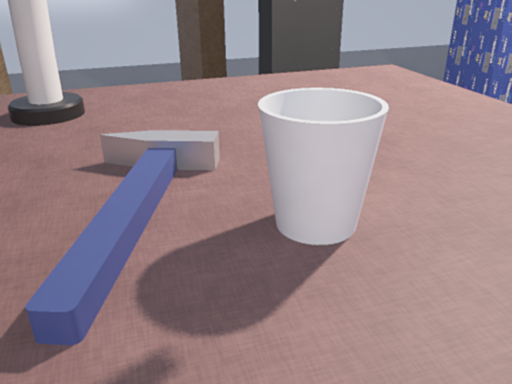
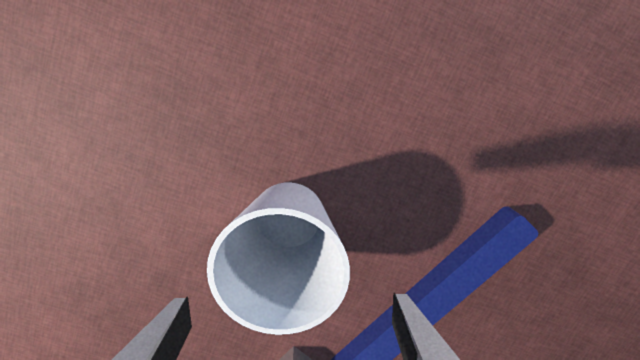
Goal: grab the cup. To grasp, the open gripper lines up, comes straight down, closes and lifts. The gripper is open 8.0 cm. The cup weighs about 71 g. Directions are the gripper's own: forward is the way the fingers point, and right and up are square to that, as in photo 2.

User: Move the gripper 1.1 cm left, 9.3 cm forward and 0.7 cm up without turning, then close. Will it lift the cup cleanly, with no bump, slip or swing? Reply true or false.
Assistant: false

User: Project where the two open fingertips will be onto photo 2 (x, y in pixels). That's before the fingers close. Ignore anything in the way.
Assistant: (219, 209) and (346, 207)

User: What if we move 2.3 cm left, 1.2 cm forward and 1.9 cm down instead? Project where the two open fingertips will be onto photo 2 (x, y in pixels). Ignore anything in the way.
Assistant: (150, 332) and (332, 328)

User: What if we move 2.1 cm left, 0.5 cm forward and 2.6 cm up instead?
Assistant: (133, 247) and (339, 243)

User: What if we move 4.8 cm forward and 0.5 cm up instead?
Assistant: (219, 244) and (373, 241)

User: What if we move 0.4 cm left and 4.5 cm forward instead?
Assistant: (210, 256) and (366, 253)
